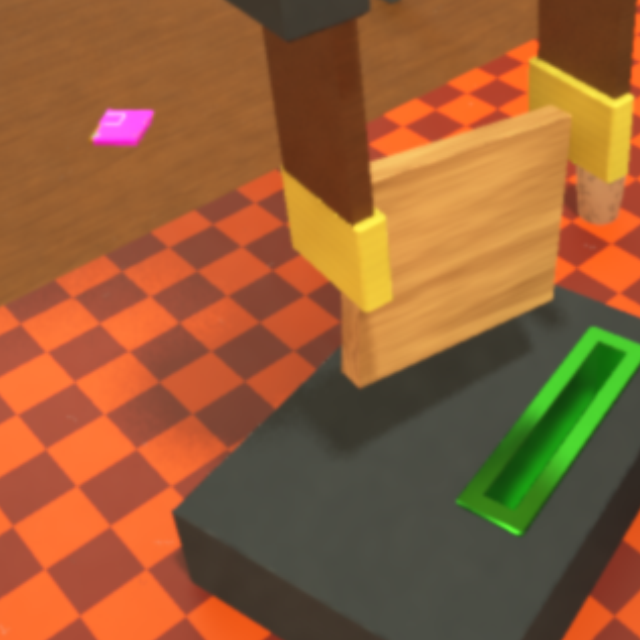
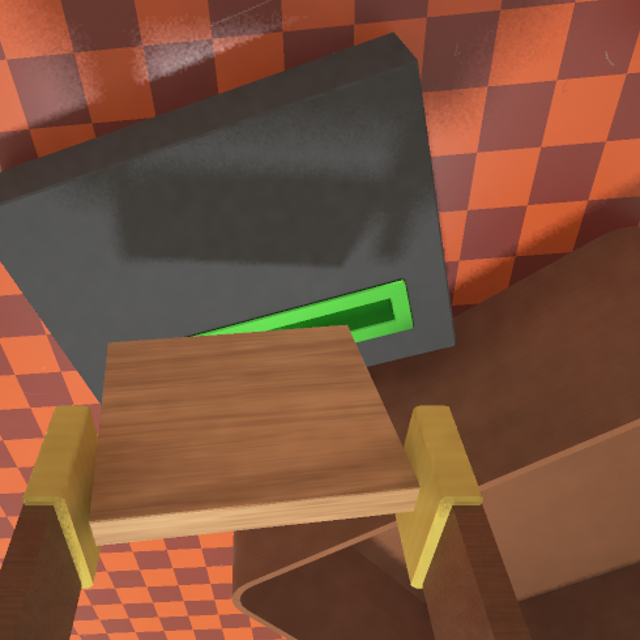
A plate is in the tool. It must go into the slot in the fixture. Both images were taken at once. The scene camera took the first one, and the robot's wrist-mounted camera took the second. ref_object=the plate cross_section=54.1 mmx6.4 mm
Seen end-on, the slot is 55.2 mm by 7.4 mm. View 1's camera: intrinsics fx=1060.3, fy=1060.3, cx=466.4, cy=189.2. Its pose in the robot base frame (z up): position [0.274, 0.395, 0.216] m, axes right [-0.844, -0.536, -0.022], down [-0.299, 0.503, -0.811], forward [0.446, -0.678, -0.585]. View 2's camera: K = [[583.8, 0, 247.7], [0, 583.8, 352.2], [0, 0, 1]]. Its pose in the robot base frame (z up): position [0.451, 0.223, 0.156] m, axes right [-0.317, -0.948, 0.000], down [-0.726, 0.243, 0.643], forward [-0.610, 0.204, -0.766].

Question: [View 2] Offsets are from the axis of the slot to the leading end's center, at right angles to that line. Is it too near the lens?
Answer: Yes
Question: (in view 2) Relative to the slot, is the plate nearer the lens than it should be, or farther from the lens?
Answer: Nearer
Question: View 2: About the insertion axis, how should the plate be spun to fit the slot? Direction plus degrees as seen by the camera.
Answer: CCW 18°
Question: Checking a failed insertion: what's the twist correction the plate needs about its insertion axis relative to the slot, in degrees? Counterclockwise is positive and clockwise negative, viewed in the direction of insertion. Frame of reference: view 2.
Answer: 18°
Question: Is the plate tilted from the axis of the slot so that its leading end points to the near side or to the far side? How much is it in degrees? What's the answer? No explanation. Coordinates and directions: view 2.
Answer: 2° to the far side
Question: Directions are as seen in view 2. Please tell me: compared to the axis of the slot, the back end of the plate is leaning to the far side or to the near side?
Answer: near side
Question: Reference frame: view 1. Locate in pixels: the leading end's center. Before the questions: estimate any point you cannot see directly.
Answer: x=453, y=334
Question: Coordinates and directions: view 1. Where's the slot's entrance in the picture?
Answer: x=560, y=418
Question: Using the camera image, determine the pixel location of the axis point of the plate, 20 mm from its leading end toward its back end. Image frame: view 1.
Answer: x=457, y=258
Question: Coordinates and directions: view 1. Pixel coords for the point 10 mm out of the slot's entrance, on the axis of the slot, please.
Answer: x=561, y=388
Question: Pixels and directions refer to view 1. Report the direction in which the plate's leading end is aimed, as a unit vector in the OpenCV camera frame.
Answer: [-0.05, 0.87, 0.49]
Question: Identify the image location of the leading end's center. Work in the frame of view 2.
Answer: x=230, y=344
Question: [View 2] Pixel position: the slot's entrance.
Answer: x=295, y=335
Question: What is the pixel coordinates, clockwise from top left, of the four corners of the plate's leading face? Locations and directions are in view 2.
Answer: x=108, y=342, x=347, y=324, x=344, y=346, x=112, y=364
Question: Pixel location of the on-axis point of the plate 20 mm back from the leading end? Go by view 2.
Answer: x=240, y=403
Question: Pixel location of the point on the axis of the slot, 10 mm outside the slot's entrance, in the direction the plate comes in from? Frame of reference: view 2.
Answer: x=297, y=358
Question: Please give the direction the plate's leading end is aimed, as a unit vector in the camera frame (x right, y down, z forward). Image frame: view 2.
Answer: [-0.12, -0.60, 0.79]
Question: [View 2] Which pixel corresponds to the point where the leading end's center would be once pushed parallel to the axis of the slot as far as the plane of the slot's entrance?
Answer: x=232, y=283
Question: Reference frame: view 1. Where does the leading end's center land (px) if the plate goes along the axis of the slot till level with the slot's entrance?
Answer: x=456, y=412
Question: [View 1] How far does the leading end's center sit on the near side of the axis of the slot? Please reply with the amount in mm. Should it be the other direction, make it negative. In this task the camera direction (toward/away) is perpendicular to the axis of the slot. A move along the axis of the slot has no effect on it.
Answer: -1.6
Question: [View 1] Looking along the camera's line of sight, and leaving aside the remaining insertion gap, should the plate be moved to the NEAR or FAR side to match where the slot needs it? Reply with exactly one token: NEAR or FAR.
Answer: NEAR
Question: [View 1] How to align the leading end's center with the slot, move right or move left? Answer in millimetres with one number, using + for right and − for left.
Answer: +24.2
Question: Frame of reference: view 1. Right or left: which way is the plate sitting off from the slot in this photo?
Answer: left
